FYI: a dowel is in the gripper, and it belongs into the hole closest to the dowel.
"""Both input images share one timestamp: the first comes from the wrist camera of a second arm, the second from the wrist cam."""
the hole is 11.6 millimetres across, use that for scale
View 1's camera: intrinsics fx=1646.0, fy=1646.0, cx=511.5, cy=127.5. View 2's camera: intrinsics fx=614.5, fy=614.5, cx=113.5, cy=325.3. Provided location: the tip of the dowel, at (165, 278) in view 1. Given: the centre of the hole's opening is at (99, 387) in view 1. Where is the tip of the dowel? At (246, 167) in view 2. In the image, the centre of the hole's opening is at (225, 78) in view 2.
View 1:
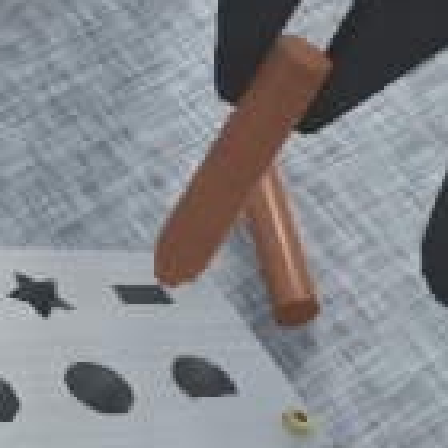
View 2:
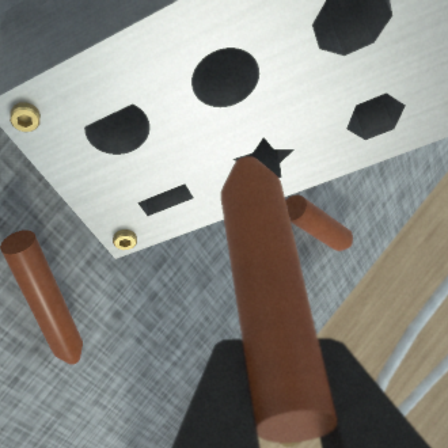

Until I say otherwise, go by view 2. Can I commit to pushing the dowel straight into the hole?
Yes. It's lined up and straight, so slide it straight in.
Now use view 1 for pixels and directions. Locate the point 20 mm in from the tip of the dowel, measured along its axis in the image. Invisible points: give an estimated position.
(229, 174)
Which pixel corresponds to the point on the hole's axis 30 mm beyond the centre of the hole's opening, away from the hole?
(190, 239)
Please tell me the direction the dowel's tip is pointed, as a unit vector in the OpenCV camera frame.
[-0.53, 0.78, 0.34]
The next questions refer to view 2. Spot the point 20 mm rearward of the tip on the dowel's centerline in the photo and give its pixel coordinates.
(266, 272)
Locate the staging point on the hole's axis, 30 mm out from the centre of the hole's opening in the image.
(248, 206)
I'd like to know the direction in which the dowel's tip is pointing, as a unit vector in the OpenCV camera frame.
[-0.01, -0.83, 0.55]
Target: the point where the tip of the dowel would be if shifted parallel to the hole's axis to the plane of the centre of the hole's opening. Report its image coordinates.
(228, 74)
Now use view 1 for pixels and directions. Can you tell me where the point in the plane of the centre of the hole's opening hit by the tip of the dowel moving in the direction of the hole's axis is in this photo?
(97, 390)
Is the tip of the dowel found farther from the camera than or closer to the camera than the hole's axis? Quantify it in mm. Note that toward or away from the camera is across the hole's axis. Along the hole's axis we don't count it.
0.9 mm closer
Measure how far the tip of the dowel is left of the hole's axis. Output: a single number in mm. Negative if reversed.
0.1
